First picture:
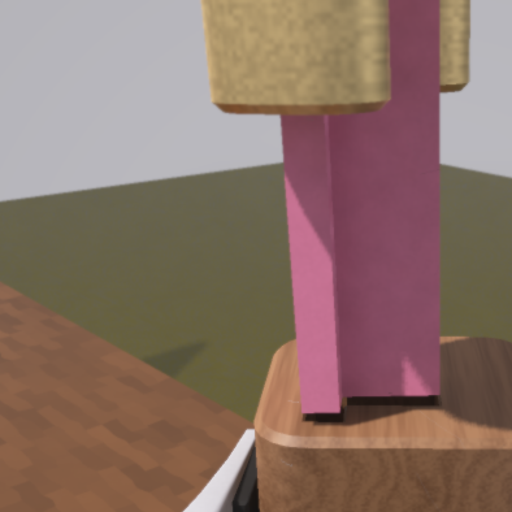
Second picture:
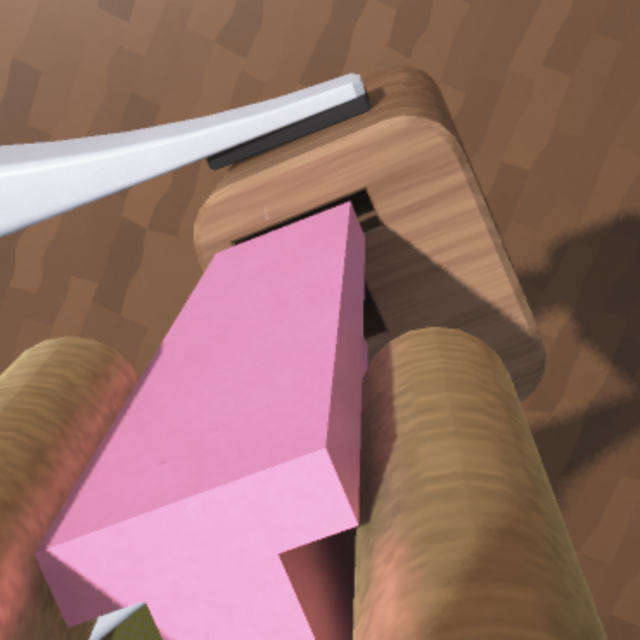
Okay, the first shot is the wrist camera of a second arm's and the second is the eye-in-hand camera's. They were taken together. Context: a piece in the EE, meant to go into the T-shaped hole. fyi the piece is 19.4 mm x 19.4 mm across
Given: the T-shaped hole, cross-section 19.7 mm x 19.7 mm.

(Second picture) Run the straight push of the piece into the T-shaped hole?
No. Swing the piece's rear end 3° away from the camera, pivoting on its tip. Move the piece 2 mm right and 1 mm toward the camera. Then push it straight in.
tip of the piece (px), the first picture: (373,384)
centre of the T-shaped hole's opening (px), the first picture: (373,391)
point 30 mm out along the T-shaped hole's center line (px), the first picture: (375,196)
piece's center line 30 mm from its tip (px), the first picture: (366,181)
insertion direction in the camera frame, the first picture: [-0.02, 0.91, 0.42]
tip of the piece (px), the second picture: (310,293)
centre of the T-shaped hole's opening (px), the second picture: (328,280)
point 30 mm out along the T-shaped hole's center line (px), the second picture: (310,379)
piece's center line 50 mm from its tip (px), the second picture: (271,484)
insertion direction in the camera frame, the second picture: [0.06, -0.18, 0.98]
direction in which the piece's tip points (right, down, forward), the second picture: [0.04, -0.13, 0.99]
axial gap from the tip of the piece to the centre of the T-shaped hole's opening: 2 mm
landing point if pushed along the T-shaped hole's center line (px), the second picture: (311,287)
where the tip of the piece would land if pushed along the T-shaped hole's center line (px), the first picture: (373,398)
